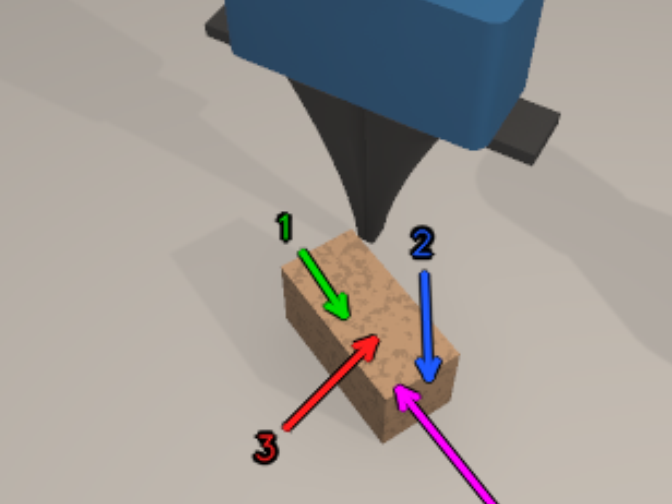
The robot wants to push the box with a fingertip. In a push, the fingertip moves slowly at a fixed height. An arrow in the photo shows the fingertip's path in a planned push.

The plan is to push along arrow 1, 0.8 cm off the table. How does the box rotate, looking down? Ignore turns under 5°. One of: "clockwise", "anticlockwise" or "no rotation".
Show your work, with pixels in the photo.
The push goes from [302, 252] to [344, 315].
In the photo, it goes mostly down.
The center of mass is at [366, 335]. Projected to the push's height, it's at [366, 348].
The push's line passes through the center of mass.
Pushing down, through the center of mass, slides it with almost no turn.
Answer: no rotation
